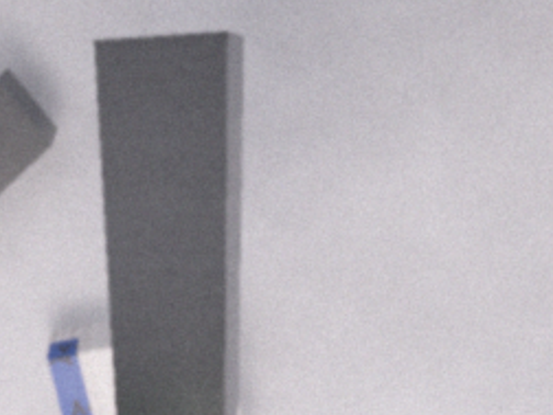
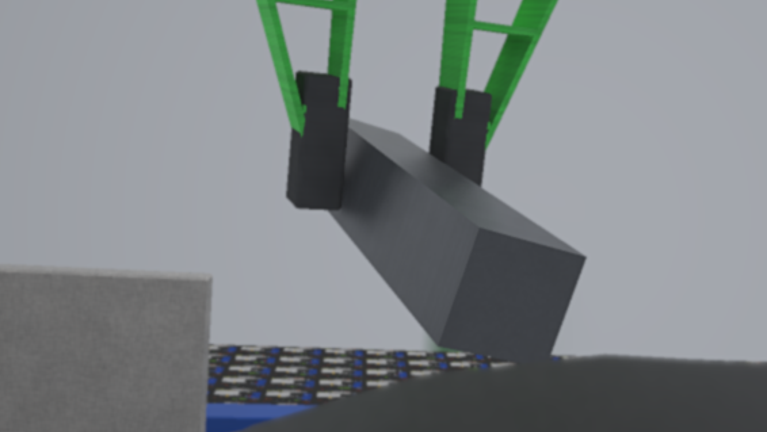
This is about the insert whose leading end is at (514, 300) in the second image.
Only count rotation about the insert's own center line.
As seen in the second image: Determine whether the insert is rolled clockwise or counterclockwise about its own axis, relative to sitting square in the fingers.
clockwise
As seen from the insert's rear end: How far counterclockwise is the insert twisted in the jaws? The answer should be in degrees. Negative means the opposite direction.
12
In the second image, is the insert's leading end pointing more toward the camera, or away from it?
toward
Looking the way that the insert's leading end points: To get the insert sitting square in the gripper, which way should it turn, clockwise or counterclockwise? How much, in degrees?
clockwise, 12°
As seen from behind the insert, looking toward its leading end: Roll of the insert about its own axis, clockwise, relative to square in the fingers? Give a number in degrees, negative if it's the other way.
-12
